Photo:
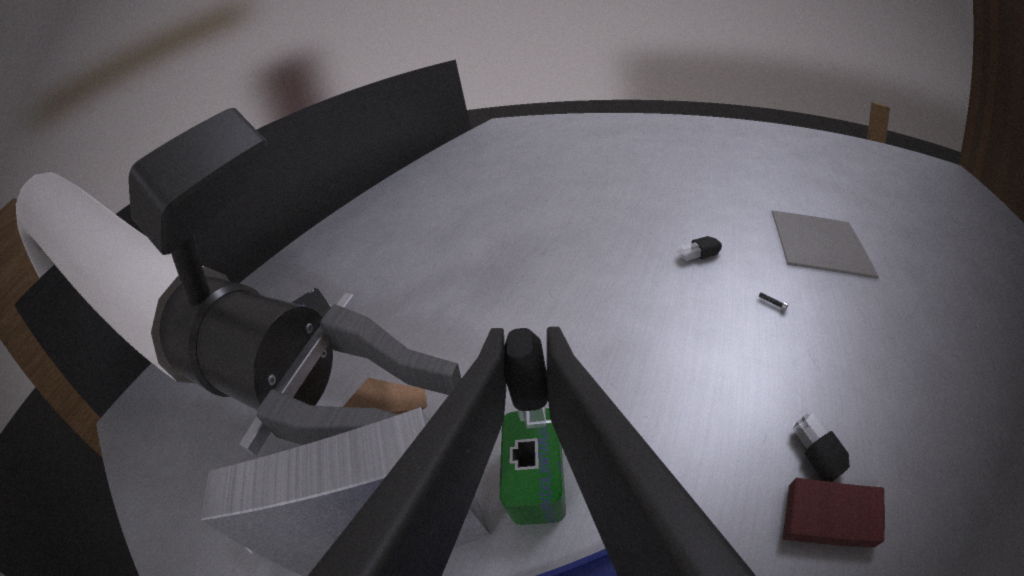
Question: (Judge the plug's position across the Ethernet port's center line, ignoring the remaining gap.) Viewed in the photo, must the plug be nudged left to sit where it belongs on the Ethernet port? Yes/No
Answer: Yes
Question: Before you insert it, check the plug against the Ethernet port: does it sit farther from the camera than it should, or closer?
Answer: Closer
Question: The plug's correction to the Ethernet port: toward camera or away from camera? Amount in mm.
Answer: Away from camera, 2.9 mm.
